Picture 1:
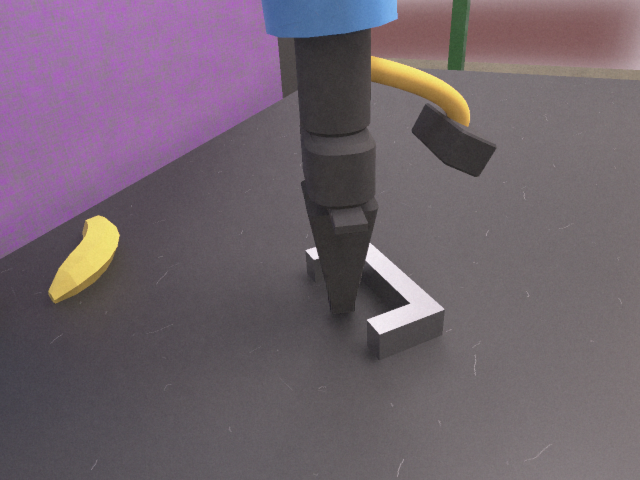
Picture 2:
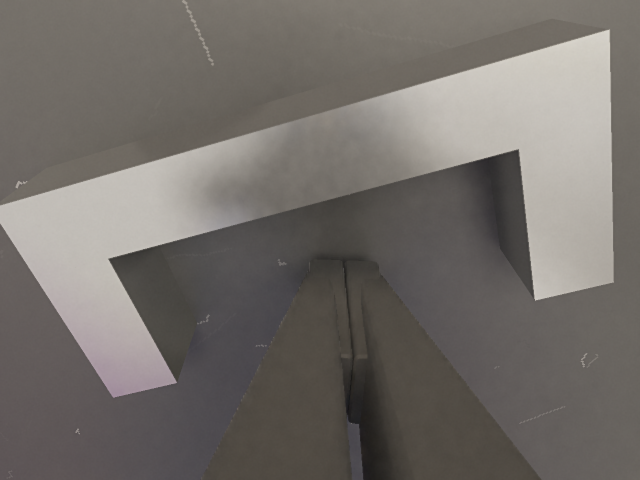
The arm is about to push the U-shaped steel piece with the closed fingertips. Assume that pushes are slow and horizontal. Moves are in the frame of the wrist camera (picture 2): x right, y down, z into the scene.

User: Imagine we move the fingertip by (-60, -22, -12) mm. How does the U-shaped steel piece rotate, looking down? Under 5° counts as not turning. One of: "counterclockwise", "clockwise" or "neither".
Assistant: clockwise
